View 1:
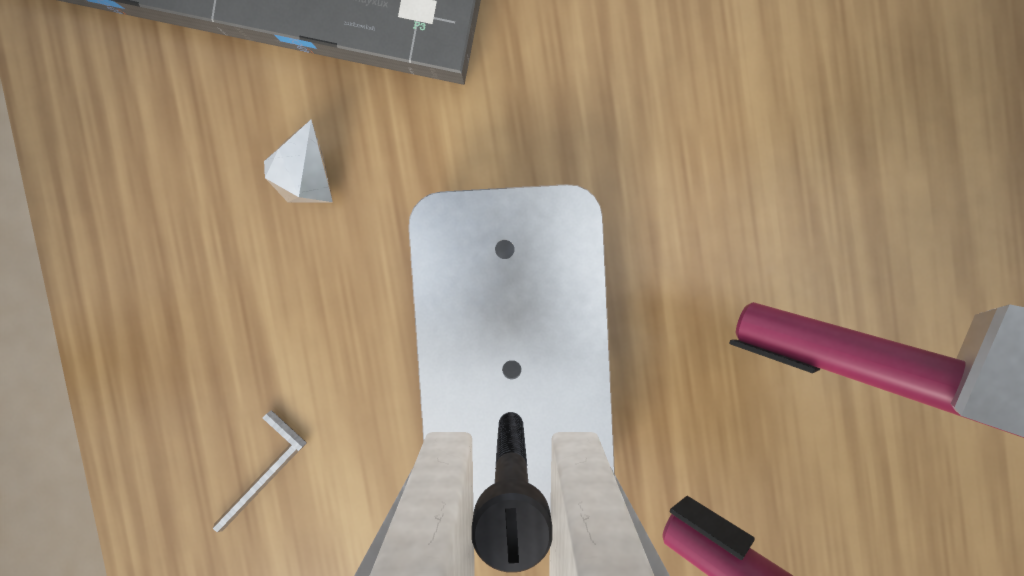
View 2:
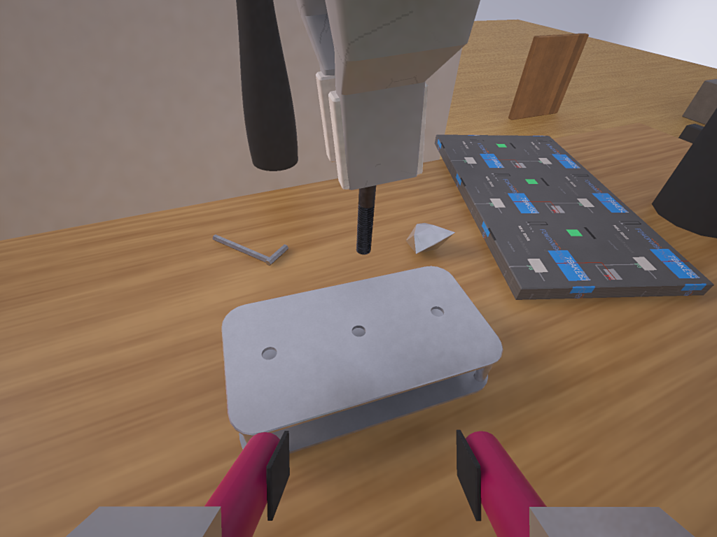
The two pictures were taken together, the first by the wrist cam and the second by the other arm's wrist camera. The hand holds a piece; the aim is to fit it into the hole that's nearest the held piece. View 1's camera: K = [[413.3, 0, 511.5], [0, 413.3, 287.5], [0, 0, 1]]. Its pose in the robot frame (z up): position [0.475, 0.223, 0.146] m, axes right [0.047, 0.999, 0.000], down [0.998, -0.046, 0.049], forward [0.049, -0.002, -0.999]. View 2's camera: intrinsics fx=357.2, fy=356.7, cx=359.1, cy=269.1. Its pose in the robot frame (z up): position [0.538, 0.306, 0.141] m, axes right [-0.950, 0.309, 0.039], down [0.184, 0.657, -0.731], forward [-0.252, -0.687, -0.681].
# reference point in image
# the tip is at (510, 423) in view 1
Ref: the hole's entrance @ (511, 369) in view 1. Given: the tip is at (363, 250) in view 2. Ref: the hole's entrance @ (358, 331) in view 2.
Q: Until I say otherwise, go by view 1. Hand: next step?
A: It's lined up and straight, so push it straight in.
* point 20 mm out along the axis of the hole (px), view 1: (511, 389)
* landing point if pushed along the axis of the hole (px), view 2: (358, 330)
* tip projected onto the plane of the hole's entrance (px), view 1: (511, 369)
